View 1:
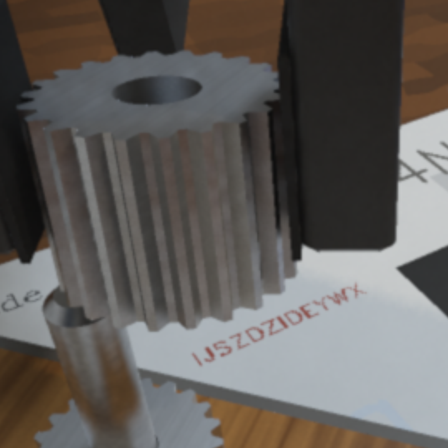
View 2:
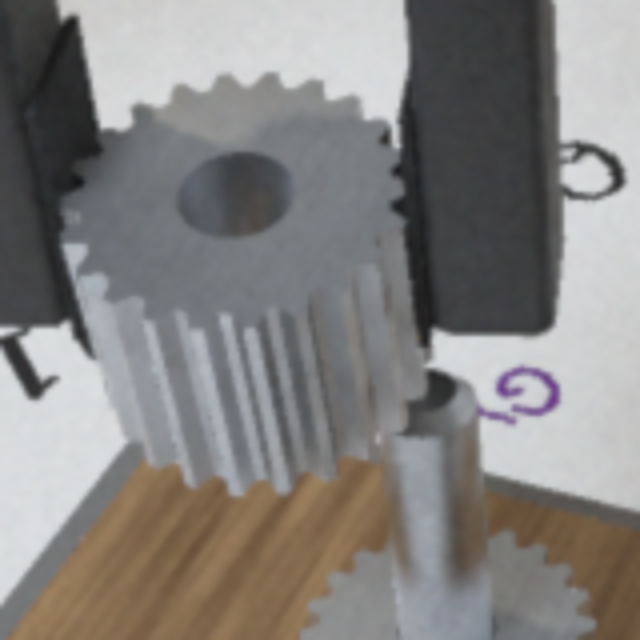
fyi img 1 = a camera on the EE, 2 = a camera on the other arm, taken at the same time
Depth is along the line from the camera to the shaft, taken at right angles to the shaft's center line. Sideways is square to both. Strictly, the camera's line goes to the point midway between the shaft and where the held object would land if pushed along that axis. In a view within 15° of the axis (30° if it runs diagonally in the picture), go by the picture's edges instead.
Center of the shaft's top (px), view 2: (425, 389)
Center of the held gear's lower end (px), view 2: (271, 362)
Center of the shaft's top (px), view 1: (77, 292)
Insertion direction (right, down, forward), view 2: [0.02, 0.78, 0.62]
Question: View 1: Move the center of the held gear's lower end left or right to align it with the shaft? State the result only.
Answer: Left
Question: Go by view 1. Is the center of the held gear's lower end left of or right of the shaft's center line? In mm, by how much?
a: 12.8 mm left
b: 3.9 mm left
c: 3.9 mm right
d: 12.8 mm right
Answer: d
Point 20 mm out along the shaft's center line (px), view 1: (35, 152)
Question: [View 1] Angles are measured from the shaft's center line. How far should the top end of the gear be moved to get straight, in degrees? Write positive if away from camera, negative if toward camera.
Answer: -9°
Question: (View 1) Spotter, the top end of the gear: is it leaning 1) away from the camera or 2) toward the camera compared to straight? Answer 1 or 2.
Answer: 1
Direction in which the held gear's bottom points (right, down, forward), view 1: [0.00, 0.83, 0.55]
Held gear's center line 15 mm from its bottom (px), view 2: (247, 249)
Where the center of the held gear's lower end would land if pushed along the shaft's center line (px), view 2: (275, 392)
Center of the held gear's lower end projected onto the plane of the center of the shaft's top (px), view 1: (186, 287)
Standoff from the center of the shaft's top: 3.5 mm
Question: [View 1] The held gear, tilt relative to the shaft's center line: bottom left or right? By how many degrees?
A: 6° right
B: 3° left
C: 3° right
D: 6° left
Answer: B
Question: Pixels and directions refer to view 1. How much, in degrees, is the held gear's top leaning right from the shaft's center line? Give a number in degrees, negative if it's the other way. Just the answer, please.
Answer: +3
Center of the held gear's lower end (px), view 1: (182, 265)
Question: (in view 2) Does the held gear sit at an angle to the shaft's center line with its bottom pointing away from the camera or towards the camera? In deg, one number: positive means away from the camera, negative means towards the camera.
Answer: +10
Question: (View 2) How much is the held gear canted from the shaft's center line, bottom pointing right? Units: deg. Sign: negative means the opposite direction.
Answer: +2
